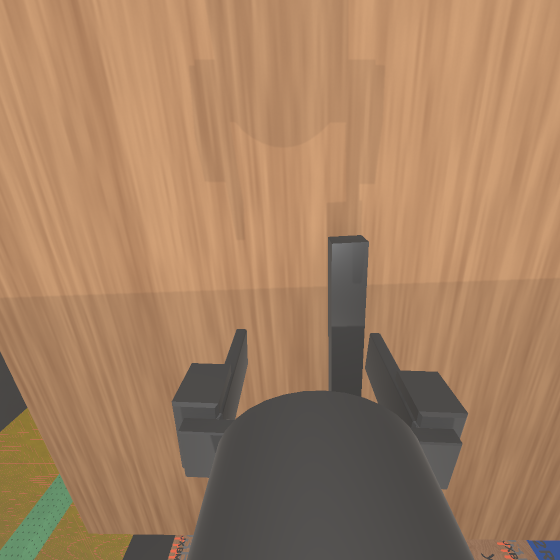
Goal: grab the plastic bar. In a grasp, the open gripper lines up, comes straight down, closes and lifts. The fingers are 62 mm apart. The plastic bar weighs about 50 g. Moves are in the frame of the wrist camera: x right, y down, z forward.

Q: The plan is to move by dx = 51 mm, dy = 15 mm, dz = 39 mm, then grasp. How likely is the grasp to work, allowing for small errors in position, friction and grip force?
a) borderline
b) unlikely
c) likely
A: a

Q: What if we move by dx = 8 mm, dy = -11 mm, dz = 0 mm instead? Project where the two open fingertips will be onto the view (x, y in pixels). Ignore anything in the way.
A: (263, 326) and (382, 329)

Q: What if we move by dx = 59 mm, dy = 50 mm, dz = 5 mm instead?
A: (356, 436) and (472, 441)
